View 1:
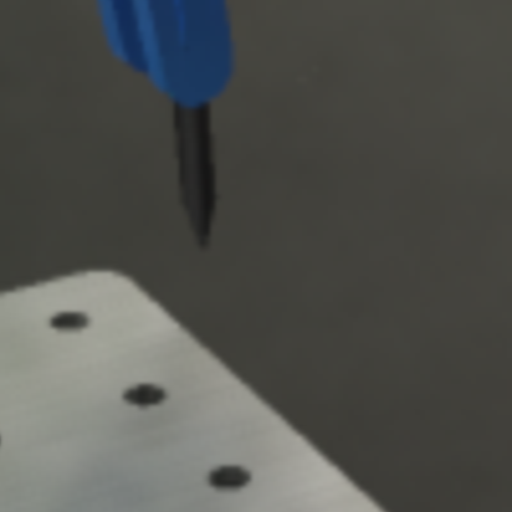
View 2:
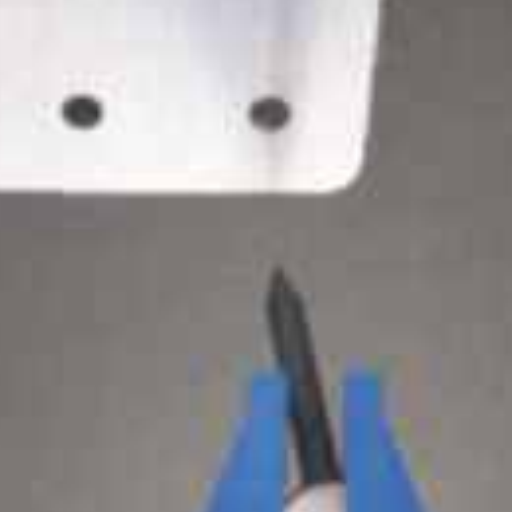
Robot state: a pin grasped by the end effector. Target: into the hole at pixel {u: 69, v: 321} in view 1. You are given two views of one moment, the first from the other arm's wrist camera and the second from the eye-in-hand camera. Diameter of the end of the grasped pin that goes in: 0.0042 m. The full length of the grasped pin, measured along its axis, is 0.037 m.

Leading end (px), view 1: [203, 247]
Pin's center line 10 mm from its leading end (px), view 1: [196, 169]
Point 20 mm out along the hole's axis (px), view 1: [59, 164]
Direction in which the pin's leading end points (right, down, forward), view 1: [0.07, 0.87, 0.48]
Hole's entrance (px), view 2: [269, 114]
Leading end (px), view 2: [276, 268]
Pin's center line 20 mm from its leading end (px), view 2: [303, 393]
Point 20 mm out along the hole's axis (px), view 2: [280, 235]
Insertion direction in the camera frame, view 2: [-0.07, -0.71, 0.70]
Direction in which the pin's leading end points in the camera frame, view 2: [-0.16, -0.69, 0.70]
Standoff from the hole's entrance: 4.3 mm
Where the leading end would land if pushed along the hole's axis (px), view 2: [273, 243]
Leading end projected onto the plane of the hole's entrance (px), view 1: [204, 280]

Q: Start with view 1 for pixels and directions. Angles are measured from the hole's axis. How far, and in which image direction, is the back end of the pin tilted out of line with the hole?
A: 3° to the left

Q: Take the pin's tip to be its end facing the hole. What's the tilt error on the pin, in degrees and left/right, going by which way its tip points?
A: 3° right

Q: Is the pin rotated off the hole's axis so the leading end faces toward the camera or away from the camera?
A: Toward

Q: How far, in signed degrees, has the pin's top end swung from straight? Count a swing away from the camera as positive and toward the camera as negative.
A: +4°

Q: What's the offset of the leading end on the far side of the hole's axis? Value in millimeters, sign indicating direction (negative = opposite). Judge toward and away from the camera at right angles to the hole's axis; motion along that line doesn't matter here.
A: 8.9

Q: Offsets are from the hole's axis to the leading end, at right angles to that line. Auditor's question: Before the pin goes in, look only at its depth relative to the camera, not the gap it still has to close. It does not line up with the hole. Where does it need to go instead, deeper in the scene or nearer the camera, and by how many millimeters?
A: Nearer the camera, 8.9 mm

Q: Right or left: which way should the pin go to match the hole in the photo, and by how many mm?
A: Left, 16.2 mm

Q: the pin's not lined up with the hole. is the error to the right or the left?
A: to the right

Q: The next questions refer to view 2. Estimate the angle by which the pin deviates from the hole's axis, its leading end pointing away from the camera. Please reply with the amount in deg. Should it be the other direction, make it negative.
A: 0
